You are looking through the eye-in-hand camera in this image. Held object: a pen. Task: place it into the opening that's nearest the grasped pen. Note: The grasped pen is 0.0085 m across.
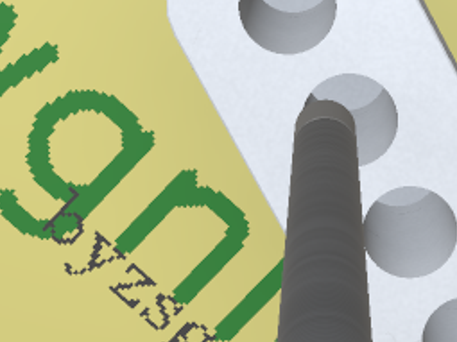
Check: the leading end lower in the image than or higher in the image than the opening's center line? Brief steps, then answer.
Leading end at (325, 127), opening at (349, 120)
Gap along the axis ≈ 12.5 mm
Pushed straight in, it lands at (325, 108)
Its miss has a component of 12.5 px toward the top of the picture
Scale that way ≈ 6.64 px/mm
Offset = 12.5 / 6.64 = 1.9 mm
So: Higher
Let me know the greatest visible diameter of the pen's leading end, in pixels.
46 px
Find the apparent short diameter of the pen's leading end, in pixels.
45 px
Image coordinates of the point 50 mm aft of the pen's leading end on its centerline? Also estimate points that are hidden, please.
(324, 232)
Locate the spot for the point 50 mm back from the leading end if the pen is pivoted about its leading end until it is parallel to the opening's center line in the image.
(325, 232)
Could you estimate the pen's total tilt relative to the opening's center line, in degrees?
0°
